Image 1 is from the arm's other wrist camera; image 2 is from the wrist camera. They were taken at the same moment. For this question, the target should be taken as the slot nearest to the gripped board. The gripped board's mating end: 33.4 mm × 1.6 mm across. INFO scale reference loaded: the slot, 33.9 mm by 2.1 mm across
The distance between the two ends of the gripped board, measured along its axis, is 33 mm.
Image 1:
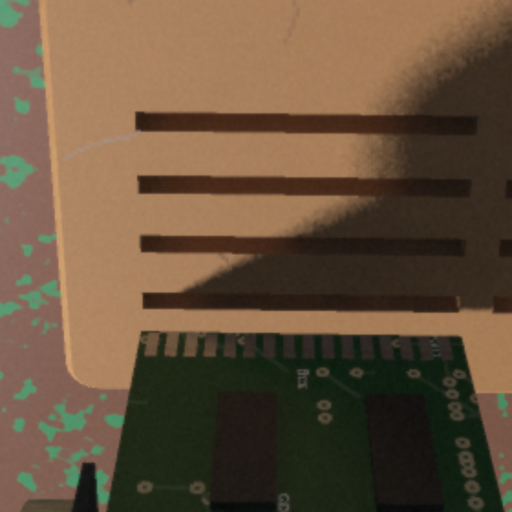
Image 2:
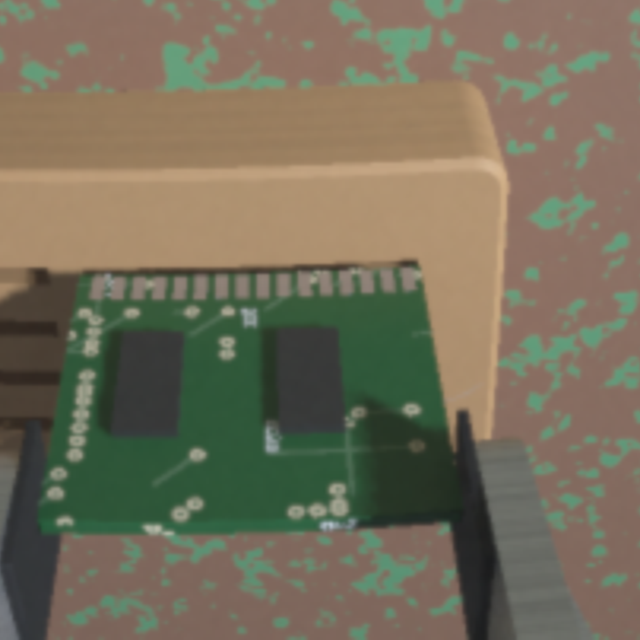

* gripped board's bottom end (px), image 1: (301, 338)
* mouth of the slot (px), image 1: (301, 302)
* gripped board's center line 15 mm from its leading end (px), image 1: (303, 447)
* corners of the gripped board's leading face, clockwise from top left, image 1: (141, 329), (461, 334), (459, 347), (141, 342)
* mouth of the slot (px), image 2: (250, 274)
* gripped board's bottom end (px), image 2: (249, 278)
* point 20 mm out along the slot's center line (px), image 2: (249, 409)
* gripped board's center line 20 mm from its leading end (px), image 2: (249, 418)
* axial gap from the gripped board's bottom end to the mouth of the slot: 3.3 mm
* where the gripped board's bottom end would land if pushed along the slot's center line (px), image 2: (250, 258)
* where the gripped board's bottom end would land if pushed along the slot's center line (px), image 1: (300, 318)
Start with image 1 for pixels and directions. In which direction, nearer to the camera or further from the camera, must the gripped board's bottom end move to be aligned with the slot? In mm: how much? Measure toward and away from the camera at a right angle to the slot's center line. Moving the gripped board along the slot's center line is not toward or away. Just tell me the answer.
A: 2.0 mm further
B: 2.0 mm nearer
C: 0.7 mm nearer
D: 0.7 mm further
B
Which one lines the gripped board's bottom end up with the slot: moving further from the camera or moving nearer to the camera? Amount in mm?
2.0 mm nearer
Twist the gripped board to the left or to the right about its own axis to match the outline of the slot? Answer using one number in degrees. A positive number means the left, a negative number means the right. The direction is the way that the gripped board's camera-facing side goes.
0
